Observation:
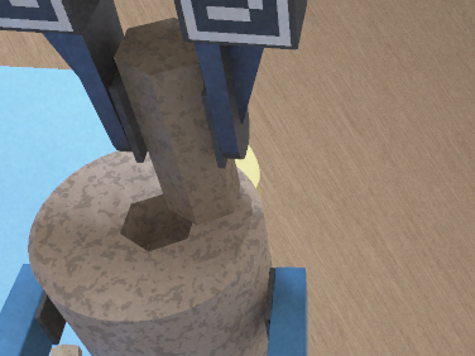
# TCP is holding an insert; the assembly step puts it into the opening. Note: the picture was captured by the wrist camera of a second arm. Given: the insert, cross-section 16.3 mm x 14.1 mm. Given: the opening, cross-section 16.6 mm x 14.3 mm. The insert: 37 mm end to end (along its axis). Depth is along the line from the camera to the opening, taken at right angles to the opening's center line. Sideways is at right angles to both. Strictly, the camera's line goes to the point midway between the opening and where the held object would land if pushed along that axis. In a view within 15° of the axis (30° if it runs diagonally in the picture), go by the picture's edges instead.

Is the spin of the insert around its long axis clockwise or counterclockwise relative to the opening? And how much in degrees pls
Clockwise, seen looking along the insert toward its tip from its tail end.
1° counterclockwise
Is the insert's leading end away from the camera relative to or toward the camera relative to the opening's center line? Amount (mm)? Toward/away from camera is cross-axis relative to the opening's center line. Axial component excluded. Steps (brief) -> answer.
Tip at [205, 196], opening at [158, 221]
Gap along the axis ≈ 0.2 mm
Pushed straight in, it lands at [205, 197]
Its miss has a component of 10.7 px away from the camera
Scale that way ≈ 3.43 px/mm
Offset = 10.7 / 3.43 = 3.1 mm
Answer: 3.1 mm away
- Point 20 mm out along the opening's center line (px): [131, 150]
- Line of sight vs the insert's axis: 44°
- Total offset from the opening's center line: 11.2 mm
